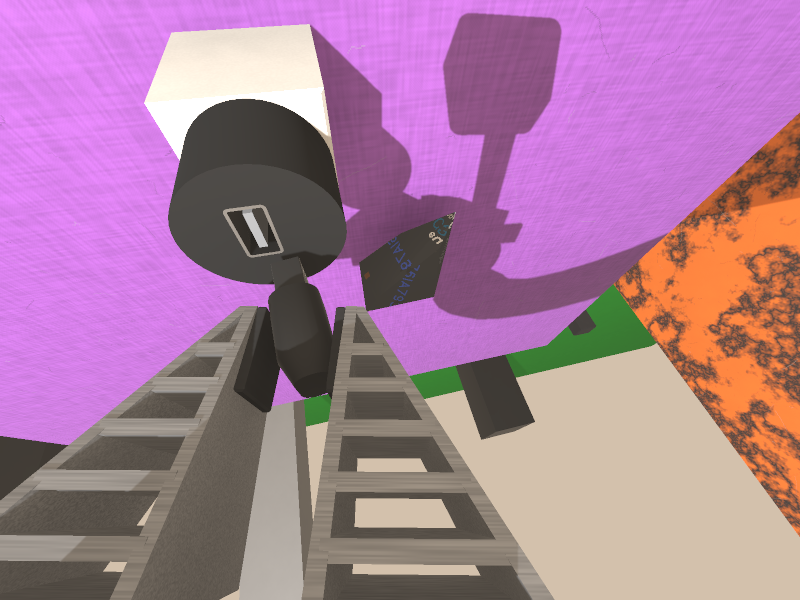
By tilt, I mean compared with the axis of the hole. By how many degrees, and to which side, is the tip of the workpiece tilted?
5.9° to the left
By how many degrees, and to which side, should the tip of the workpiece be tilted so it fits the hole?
5.9° to the right
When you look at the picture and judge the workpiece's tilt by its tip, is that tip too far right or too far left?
The tip is too far left.
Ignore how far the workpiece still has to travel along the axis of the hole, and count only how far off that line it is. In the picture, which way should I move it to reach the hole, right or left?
left
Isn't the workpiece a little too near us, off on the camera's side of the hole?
No
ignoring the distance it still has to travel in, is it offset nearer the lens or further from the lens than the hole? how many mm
further from the lens, 14 mm
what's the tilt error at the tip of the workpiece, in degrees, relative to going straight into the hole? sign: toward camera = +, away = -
-5.2°
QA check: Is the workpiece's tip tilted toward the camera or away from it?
The tip is tilted 5.2° away from the camera.
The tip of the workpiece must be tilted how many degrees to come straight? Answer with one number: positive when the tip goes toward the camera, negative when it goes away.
+5.2°
